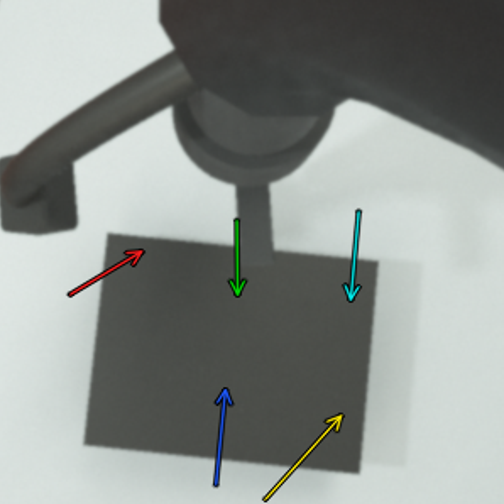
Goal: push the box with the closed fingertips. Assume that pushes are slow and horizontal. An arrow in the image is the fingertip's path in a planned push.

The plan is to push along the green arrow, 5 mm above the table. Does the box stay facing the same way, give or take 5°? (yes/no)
yes
